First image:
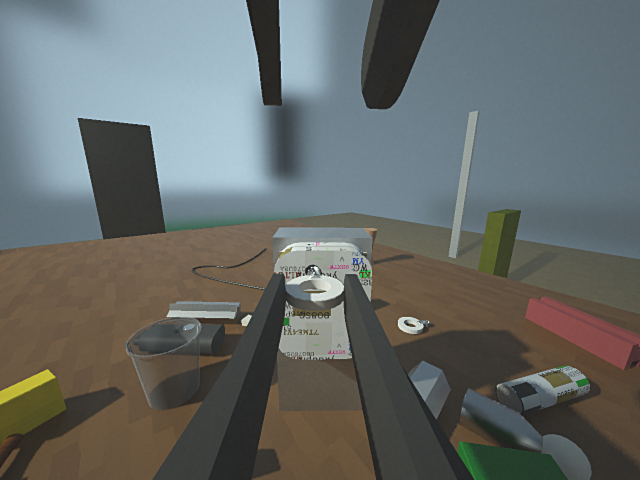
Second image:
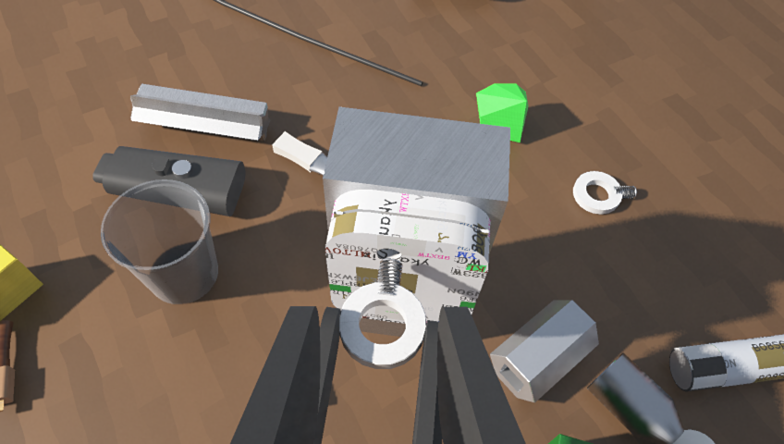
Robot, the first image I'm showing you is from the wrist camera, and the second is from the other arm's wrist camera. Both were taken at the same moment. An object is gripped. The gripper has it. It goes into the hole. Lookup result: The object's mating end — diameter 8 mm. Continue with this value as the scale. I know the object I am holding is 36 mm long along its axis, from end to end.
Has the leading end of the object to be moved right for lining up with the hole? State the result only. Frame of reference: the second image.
no
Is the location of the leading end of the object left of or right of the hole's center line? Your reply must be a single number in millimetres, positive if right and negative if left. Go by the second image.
1
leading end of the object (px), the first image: [314, 273]
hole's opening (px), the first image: [312, 271]
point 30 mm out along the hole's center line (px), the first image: [312, 296]
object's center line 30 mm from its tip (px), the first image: [314, 299]
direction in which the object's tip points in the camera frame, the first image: [-0.02, -0.25, 0.97]
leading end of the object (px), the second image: [391, 263]
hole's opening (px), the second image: [389, 254]
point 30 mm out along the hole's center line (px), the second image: [376, 338]
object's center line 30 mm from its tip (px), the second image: [379, 349]
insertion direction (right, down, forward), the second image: [0.13, -0.84, 0.52]
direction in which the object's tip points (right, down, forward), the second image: [0.13, -0.84, 0.52]
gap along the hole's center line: 4 mm
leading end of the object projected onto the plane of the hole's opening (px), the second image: [392, 254]
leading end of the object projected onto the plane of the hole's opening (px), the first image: [314, 270]
